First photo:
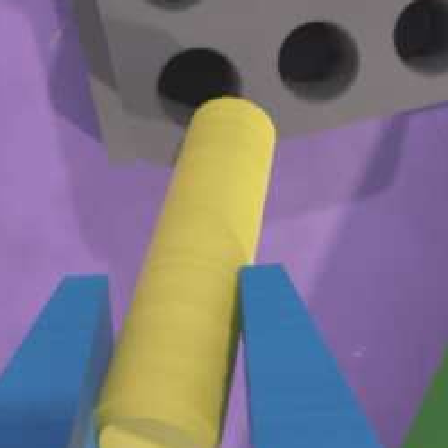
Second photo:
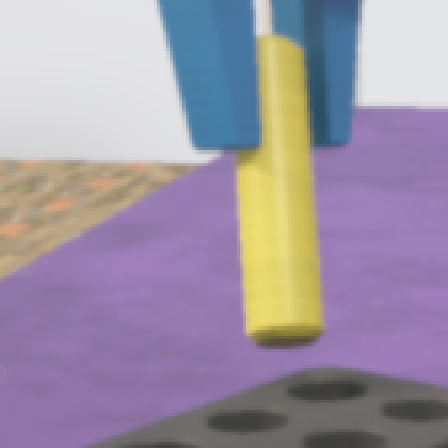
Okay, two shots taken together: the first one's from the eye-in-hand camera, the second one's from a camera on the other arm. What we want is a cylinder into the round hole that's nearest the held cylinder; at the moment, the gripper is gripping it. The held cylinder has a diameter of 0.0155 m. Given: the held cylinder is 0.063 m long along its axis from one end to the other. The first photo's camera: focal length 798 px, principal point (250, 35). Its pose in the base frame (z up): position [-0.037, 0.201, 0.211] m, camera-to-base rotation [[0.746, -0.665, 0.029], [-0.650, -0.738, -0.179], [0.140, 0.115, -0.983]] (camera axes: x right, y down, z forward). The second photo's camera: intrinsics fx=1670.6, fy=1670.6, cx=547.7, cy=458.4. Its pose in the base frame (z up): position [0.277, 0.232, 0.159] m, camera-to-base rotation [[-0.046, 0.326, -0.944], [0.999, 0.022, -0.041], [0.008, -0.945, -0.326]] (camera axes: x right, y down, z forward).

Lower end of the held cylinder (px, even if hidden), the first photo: (233, 128)
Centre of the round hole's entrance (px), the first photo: (198, 89)
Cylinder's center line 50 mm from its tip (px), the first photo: (174, 359)
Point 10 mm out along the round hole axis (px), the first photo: (203, 99)
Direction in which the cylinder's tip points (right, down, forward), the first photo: [0.13, -0.49, 0.86]
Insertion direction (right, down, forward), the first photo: [-0.14, -0.12, 0.98]
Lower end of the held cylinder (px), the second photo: (286, 342)
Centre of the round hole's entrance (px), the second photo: (327, 389)
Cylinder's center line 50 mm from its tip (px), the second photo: (269, 105)
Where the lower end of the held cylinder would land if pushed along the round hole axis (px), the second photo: (288, 389)
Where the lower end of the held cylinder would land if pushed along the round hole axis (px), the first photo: (227, 116)
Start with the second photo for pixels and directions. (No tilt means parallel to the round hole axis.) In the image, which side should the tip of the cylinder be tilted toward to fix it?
Left
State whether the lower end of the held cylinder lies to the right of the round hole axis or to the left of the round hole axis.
Left
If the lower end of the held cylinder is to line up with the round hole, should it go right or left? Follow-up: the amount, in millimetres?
Right, 7.7 mm
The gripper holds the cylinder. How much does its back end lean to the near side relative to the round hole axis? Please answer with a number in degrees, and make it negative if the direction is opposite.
-28
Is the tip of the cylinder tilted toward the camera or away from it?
toward
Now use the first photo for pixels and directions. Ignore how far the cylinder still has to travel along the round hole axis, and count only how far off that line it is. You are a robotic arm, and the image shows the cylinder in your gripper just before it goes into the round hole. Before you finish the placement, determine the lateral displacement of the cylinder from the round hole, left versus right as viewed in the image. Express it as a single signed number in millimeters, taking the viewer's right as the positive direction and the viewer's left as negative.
+5.5 mm
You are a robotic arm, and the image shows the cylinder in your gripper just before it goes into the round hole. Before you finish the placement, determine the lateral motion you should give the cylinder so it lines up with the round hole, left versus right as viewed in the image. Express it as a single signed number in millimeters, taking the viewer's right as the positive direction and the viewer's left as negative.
-5.5 mm
